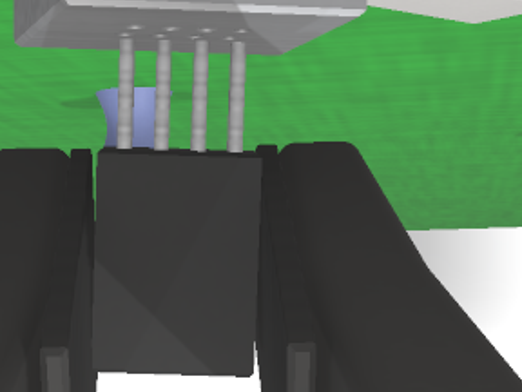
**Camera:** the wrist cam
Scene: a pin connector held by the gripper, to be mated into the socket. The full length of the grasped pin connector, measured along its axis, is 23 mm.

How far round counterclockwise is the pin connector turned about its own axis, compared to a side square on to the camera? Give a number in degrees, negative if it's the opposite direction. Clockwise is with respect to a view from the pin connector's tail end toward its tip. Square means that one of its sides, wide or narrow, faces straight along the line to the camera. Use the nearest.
0
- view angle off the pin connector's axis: 88°
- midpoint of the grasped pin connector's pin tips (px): x=183, y=41

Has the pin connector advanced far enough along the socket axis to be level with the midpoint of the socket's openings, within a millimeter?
yes
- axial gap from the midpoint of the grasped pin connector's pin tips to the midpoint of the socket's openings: 0.6 mm
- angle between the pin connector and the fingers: 73°

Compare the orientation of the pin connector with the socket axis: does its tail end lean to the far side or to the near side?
far side

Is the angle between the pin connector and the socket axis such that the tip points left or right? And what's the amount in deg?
right, 3°

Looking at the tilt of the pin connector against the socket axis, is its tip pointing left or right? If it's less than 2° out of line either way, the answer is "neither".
right

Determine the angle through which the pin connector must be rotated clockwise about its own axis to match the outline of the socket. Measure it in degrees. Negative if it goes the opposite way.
17

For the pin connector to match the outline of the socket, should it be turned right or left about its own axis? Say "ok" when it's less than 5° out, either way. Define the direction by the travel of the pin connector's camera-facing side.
right
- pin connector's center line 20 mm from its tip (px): x=173, y=329
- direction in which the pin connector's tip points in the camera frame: [0.03, -0.99, -0.12]
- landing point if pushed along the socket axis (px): x=182, y=32
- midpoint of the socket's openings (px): x=183, y=32
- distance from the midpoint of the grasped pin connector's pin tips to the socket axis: 0.0 mm
